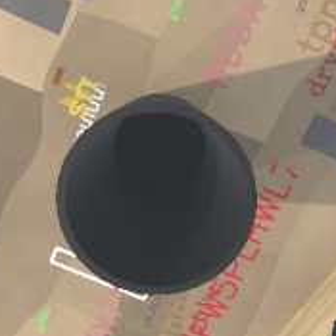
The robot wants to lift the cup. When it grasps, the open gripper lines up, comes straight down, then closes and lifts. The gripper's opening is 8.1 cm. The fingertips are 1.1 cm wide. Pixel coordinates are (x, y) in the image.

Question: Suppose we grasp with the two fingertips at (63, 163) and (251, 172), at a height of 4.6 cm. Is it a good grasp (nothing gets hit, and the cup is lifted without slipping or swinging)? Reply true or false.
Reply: true
